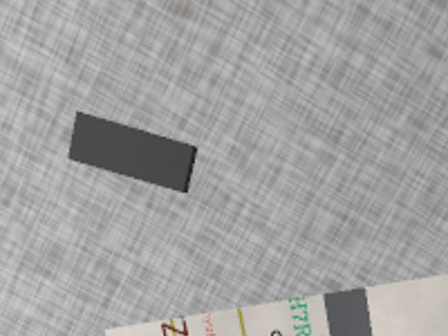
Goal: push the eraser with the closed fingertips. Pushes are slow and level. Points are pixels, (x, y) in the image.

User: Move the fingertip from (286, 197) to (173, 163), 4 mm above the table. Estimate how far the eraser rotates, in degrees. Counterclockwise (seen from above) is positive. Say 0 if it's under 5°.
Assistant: 0

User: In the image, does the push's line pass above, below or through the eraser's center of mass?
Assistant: Through it

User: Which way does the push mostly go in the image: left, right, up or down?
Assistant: left
